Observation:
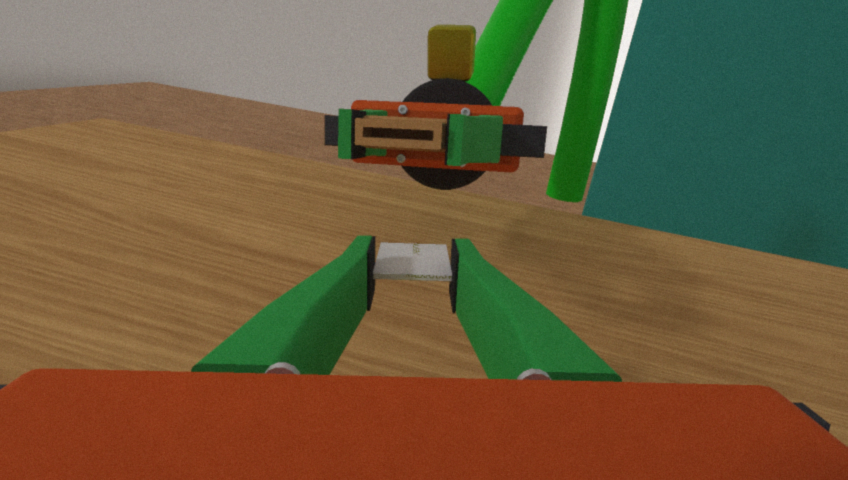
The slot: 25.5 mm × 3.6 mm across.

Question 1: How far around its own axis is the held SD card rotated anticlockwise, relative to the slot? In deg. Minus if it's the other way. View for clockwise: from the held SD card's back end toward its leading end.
1

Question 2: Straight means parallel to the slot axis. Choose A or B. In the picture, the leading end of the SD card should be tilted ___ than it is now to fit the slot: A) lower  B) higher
A

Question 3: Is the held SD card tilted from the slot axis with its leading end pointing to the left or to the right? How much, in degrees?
left, 9°

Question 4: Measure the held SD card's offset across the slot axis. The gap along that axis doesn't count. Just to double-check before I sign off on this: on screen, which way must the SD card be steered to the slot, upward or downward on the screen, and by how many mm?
Upward, 40.4 mm

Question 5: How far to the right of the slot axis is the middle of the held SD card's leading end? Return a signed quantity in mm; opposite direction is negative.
5.7

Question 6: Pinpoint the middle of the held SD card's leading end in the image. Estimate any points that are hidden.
(413, 246)

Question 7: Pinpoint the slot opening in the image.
(397, 133)

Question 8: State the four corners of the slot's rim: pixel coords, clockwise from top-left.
(362, 126), (433, 130), (433, 141), (362, 137)

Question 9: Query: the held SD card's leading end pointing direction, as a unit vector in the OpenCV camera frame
[-0.02, -0.28, 0.96]

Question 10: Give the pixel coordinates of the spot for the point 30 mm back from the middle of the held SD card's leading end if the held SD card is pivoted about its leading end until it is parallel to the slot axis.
(397, 269)

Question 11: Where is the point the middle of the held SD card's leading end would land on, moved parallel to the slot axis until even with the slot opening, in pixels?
(414, 244)

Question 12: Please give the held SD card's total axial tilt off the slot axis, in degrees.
9°
